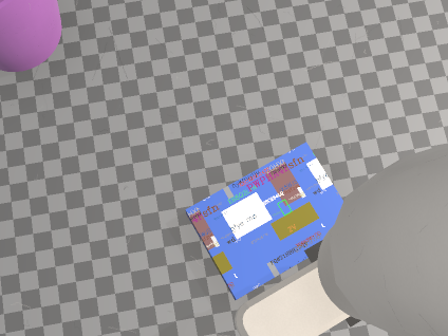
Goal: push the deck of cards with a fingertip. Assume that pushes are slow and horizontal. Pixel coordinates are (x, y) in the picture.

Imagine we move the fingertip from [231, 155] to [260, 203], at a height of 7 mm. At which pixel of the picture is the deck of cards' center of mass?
[271, 220]

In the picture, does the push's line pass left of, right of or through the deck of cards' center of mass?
Through it

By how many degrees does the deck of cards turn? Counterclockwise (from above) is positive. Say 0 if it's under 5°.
0
